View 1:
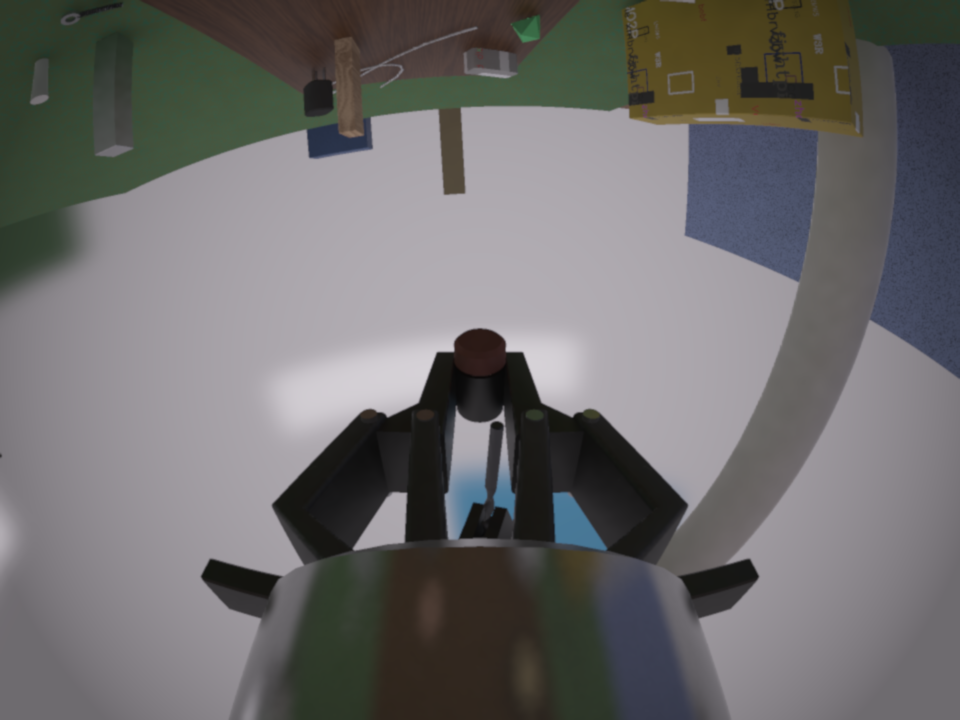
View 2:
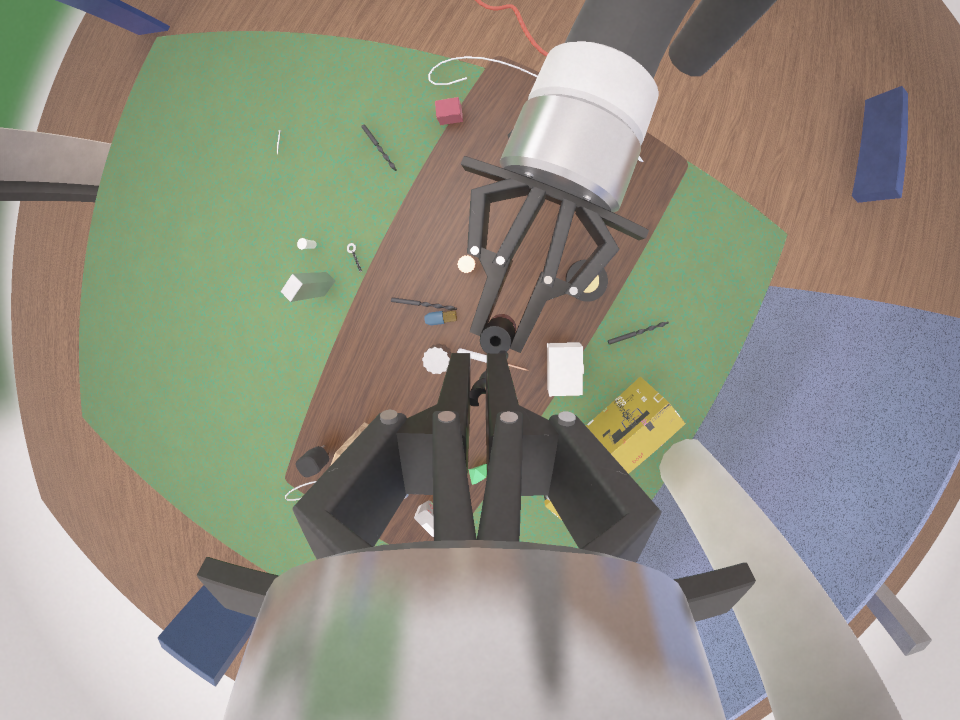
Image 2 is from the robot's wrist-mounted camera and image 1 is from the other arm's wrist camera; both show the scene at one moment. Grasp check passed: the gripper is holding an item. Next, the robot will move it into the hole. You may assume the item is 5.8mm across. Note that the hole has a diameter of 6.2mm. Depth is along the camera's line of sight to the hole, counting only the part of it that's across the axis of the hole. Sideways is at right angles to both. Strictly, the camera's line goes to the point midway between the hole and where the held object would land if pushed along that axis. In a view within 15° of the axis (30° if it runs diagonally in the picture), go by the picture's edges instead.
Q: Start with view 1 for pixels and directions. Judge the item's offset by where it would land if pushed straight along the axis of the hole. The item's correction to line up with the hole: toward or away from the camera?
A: Toward

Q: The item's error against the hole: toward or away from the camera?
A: Away

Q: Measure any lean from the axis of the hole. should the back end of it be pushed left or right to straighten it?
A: right

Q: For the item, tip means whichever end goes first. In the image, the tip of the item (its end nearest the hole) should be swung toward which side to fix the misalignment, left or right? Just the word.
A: left

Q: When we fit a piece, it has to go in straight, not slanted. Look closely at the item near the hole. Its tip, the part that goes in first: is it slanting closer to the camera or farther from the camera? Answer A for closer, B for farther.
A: B

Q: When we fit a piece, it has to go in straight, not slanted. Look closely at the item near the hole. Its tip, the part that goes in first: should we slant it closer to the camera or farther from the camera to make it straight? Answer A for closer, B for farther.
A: A

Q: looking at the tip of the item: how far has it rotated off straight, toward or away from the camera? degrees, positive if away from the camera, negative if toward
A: +8°

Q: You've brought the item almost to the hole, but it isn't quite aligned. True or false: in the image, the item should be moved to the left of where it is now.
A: True
